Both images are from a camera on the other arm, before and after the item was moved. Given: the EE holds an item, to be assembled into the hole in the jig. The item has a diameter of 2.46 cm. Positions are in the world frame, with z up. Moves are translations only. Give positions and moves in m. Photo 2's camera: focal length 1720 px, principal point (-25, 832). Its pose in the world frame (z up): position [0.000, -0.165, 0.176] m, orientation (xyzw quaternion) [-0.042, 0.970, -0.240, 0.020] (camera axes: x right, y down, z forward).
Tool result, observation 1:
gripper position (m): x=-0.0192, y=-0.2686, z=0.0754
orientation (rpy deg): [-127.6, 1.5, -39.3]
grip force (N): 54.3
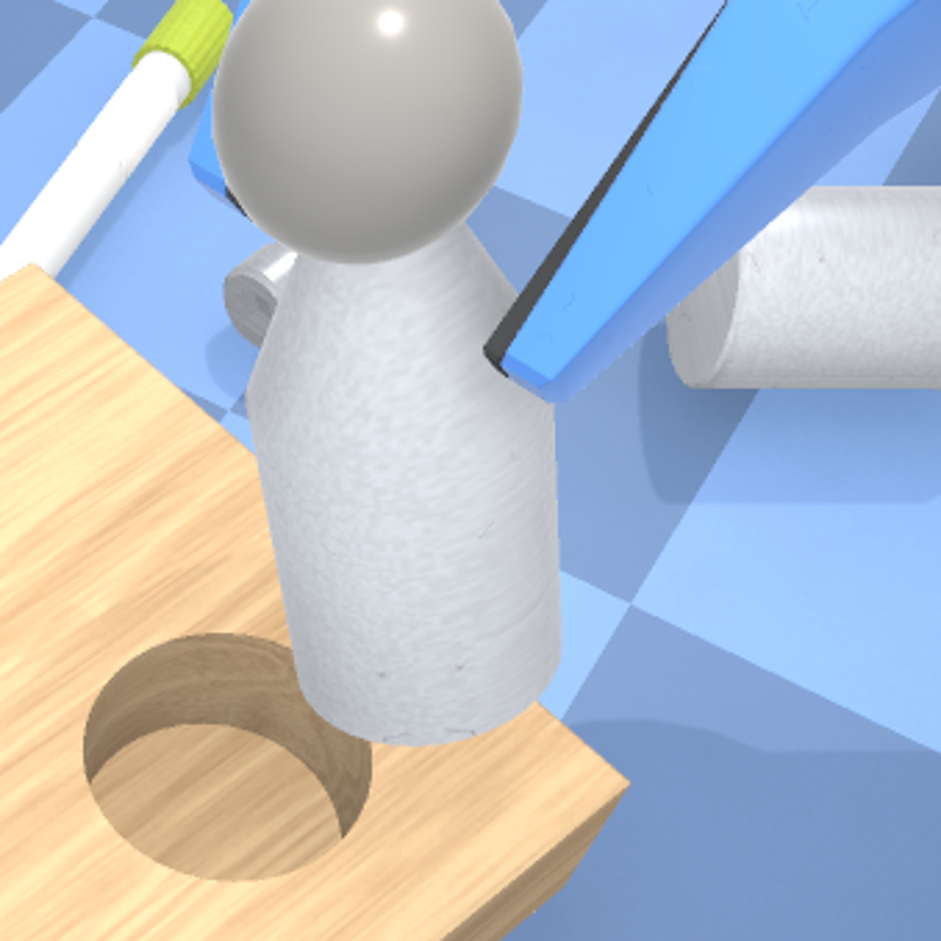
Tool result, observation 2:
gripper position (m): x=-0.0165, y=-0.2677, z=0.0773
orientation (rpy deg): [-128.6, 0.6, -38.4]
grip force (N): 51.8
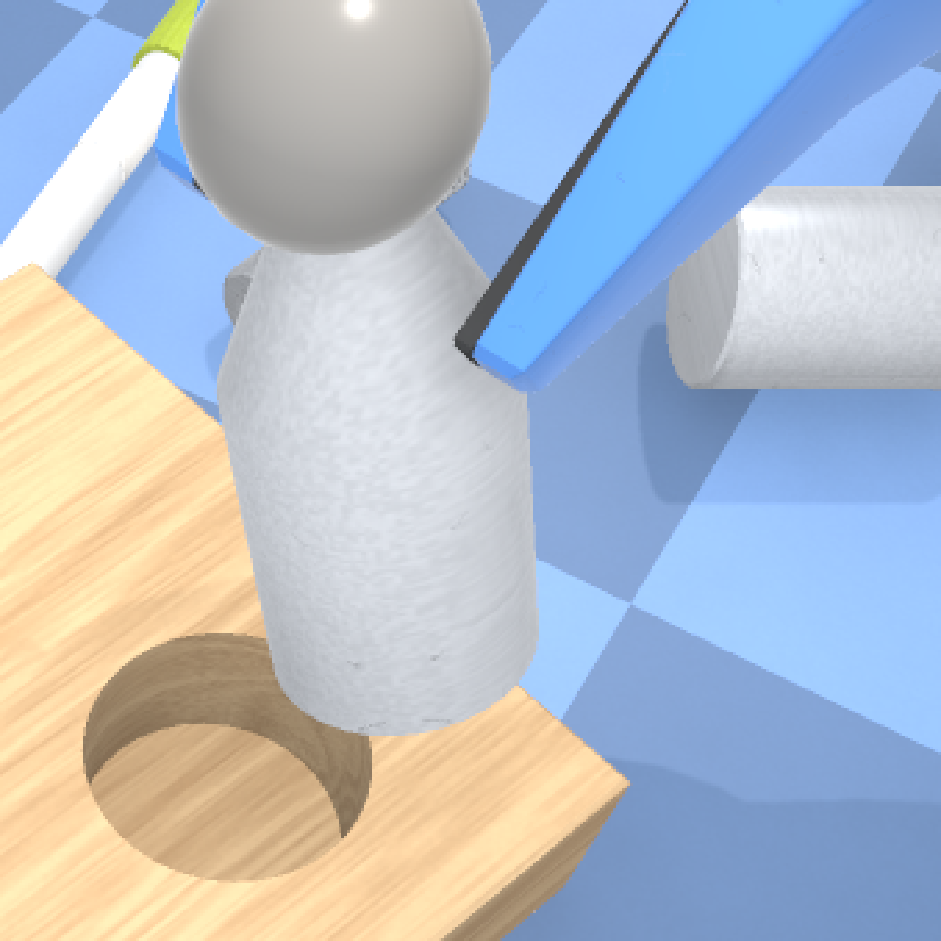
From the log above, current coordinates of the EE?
x=-0.0165, y=-0.2677, z=0.0773
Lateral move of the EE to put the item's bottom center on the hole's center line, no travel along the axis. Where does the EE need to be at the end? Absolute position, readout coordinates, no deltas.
x=-0.0016, y=-0.2629, z=0.0773
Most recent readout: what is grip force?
51.8 N
